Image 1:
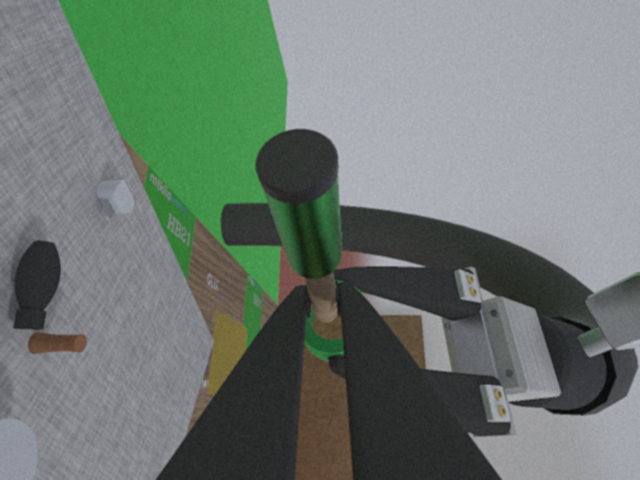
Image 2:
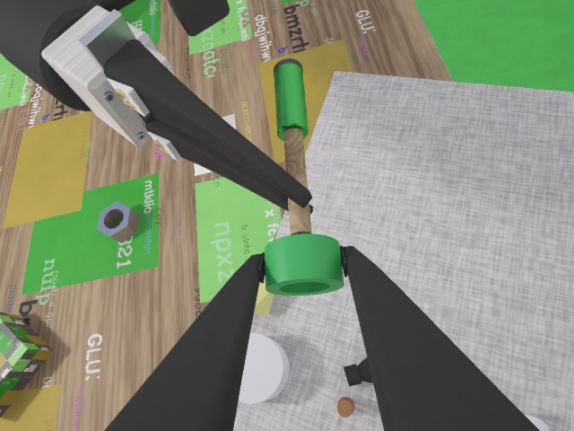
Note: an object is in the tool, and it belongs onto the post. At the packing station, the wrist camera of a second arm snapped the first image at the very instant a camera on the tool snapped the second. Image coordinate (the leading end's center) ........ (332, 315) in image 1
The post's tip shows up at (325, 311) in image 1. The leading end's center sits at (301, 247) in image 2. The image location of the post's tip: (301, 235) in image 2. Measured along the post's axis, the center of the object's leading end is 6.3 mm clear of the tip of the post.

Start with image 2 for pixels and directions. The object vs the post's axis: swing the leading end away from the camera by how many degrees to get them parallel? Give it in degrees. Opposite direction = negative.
0
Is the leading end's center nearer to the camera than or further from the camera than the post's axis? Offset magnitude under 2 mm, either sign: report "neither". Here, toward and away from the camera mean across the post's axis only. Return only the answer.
Nearer
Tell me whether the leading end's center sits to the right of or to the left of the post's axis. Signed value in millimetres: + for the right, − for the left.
0
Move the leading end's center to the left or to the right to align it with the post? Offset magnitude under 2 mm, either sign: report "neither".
neither
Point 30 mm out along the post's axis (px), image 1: (329, 330)
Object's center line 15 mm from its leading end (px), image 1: (334, 325)
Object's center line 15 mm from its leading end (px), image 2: (304, 281)
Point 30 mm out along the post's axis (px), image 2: (306, 304)
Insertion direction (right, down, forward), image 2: [-0.04, -0.92, 0.39]
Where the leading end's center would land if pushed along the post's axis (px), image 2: (300, 233)
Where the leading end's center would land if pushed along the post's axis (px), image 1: (332, 310)
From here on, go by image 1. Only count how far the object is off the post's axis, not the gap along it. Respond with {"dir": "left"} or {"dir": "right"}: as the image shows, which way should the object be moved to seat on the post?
{"dir": "left"}
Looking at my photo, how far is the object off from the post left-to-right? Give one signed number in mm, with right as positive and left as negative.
+3 mm
